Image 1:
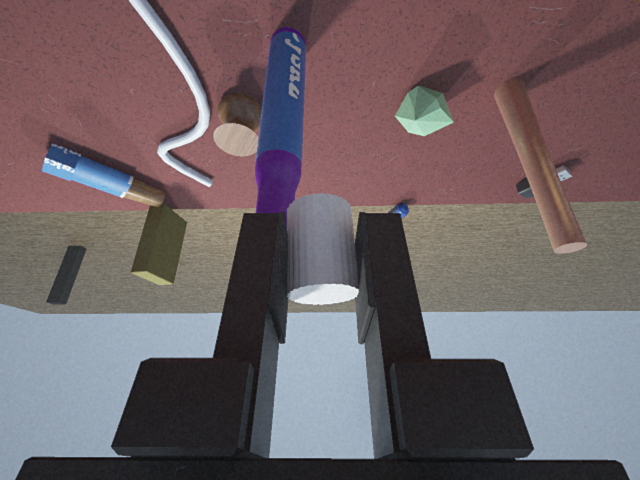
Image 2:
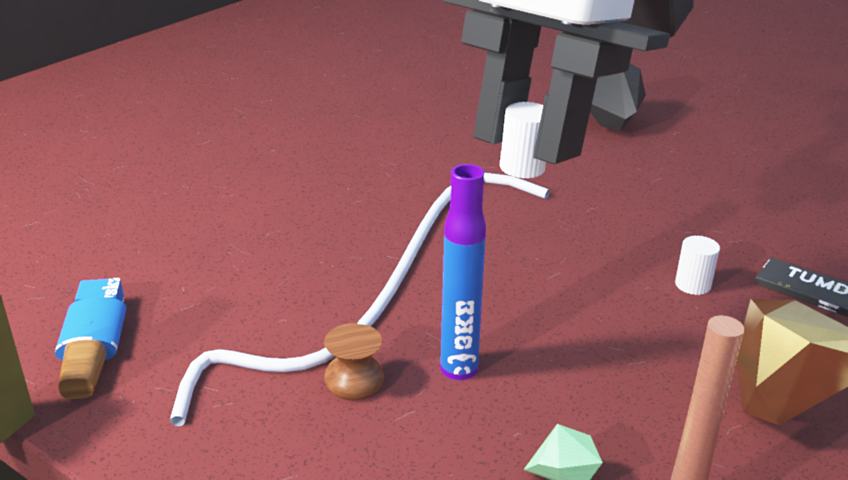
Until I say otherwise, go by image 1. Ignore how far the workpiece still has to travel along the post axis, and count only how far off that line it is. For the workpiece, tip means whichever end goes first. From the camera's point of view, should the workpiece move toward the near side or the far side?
Toward the far side.
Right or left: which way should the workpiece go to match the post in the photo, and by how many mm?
Left, 15.5 mm
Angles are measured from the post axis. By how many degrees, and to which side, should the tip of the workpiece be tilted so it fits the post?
3° to the right
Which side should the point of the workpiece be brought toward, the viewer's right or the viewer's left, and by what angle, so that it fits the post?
The viewer's right, 3°
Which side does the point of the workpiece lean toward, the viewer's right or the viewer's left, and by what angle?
The viewer's left, 3°
